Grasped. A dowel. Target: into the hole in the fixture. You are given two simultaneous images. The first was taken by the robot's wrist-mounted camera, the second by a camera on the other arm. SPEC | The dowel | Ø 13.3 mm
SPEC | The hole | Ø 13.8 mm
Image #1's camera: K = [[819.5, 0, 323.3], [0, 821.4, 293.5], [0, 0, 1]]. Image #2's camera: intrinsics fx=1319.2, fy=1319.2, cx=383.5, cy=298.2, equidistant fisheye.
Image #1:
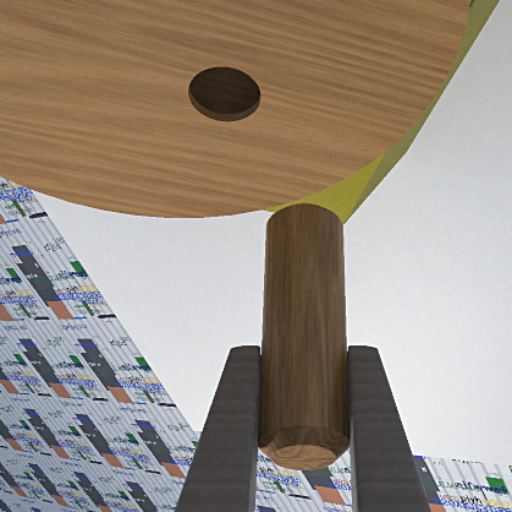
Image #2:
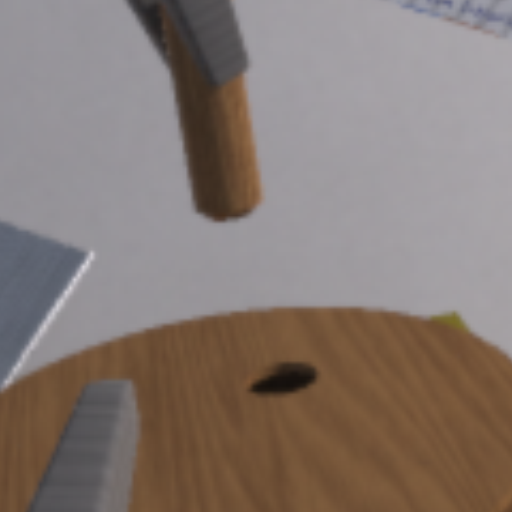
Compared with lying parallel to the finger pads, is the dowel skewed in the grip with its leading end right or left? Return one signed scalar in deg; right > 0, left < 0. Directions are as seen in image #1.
0
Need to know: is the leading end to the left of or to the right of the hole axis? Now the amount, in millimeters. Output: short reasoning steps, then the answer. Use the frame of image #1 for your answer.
Leading end at [304, 220], hole at [224, 95]
Gap along the axis ≈ 29.0 mm
Pushed straight in, it lands at [305, 102]
Its miss has a component of 80.7 px right
Scale that way ≈ 5.24 px/mm
Offset = 80.7 / 5.24 = 15.4 mm
Answer: 15.4 mm right
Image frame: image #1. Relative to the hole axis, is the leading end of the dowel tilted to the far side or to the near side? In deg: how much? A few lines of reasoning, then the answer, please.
If it were straight, the dowel would be seen about 51° from end-on
It's seen about 51° from end-on
Its rear end leans 51 - 51 = 0°
Answer: 0 deg
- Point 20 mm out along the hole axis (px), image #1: [218, 174]
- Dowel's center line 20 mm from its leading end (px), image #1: [304, 318]
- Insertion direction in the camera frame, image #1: [-0.01, -0.83, 0.56]
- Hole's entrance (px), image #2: [281, 378]
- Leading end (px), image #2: [230, 212]
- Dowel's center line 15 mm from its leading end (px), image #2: [217, 136]
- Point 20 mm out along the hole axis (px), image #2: [264, 280]
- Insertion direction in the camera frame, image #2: [0.12, 0.92, 0.38]
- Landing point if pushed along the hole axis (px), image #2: [254, 350]
